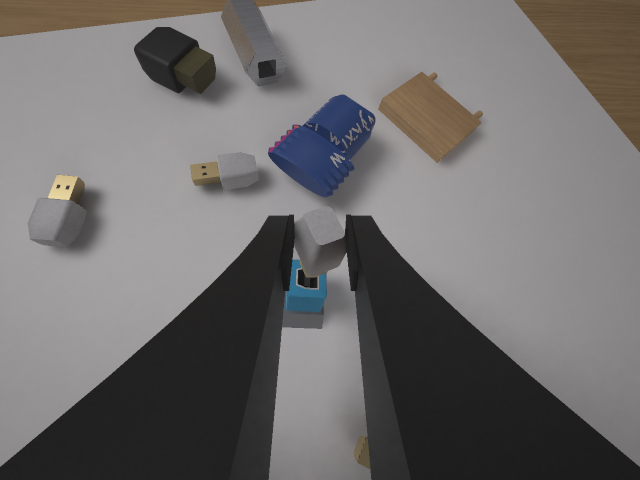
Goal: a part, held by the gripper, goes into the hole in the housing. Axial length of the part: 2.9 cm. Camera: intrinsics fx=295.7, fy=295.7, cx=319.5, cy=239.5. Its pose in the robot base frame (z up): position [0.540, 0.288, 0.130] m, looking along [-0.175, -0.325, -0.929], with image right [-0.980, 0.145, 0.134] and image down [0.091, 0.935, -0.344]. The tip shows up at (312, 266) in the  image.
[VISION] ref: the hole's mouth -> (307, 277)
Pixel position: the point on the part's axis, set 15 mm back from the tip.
(317, 248)
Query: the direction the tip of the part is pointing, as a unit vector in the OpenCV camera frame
[-0.12, 0.44, 0.89]
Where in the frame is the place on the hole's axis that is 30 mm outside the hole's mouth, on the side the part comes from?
(317, 235)
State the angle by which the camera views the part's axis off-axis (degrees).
22
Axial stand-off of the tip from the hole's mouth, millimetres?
14.9 mm
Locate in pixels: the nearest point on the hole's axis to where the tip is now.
(312, 259)
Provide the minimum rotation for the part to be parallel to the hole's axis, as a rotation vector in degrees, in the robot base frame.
[6, -2, 0]
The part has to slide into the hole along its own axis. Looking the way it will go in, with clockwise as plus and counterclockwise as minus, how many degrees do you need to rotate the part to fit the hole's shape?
+25°
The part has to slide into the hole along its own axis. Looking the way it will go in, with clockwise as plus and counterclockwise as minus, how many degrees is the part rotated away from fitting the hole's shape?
-25°
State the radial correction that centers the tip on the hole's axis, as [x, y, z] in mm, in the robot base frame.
[-0.3, -2.7, -0.6]
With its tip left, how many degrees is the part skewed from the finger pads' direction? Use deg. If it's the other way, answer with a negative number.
+7
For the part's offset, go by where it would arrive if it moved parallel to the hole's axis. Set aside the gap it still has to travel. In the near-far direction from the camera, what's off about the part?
It's too near the camera.
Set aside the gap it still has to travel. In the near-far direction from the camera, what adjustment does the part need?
Move it farther from the camera.
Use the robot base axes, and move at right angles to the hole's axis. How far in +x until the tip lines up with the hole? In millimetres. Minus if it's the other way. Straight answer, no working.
-0.3
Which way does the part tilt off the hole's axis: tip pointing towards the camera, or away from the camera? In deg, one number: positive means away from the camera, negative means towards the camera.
+6
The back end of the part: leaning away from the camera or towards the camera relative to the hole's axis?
Towards
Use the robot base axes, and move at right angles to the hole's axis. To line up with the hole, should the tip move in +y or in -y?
-y
